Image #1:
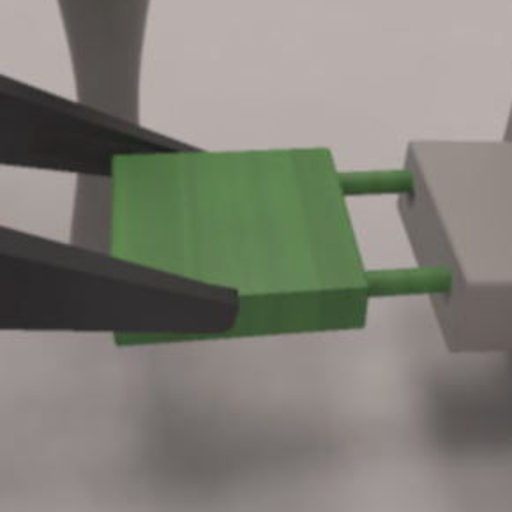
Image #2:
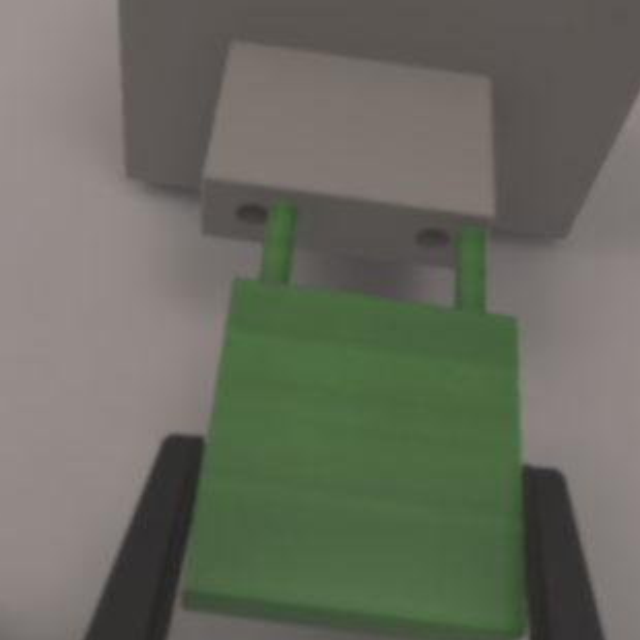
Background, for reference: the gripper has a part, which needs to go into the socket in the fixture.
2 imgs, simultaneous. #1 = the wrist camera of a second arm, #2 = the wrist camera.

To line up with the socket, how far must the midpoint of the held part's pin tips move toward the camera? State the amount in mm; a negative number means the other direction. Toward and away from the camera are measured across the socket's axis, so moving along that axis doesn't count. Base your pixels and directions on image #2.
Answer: -5.5
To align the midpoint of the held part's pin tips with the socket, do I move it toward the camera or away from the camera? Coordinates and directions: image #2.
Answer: away
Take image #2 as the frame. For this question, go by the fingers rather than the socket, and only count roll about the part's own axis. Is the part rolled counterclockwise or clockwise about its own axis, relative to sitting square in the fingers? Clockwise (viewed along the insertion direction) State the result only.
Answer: clockwise
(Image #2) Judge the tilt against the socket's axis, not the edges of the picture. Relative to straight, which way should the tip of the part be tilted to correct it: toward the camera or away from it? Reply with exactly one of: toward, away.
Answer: away
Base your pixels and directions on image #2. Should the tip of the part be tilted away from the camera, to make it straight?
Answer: Yes
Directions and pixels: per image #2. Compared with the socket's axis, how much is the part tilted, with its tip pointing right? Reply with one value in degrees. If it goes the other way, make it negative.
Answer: 0
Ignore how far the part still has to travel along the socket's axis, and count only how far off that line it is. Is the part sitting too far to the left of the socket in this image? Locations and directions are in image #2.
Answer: No
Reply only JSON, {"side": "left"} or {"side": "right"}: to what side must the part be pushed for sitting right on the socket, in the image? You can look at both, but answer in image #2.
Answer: {"side": "left"}
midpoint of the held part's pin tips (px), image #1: (429, 227)
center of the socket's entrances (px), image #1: (427, 239)
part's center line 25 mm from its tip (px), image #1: (281, 235)
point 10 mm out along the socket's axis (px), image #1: (372, 240)
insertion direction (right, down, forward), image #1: [0.98, -0.02, 0.21]
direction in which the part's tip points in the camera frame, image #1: [0.98, -0.07, 0.17]
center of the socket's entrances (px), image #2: (343, 227)
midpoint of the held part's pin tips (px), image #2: (377, 218)
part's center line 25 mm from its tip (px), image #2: (365, 388)
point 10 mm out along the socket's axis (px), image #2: (338, 286)
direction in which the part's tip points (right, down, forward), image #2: [0.09, -0.76, 0.65]
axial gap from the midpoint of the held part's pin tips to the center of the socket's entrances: 1.8 mm
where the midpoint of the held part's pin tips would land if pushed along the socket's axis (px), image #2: (378, 208)
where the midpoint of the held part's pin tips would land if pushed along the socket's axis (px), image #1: (439, 227)
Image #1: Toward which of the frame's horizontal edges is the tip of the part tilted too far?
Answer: Toward the top edge
